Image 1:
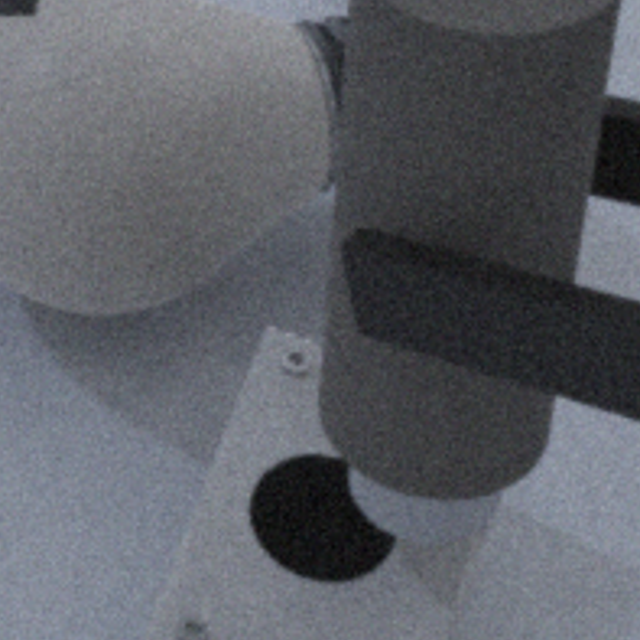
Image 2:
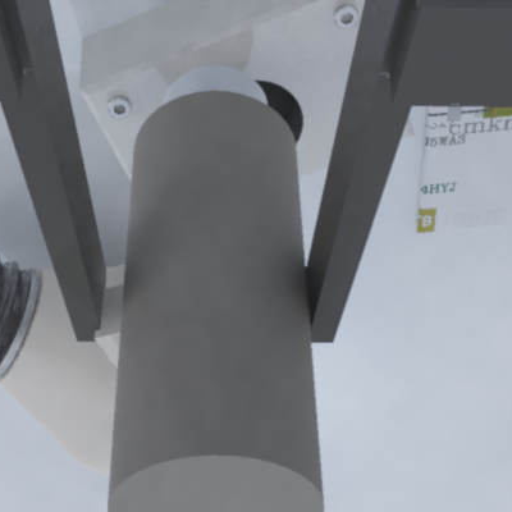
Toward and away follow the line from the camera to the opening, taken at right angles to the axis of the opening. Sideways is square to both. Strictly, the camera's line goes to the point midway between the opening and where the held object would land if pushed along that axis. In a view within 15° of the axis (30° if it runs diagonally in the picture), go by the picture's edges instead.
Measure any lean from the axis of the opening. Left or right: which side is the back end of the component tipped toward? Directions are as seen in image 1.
Left

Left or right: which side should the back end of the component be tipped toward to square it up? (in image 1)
Right

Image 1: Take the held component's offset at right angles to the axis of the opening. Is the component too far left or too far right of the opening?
right

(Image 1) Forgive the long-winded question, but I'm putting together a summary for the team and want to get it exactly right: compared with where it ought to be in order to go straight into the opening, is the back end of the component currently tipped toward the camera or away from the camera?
Away

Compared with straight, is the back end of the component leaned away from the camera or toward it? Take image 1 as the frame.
Away from the camera
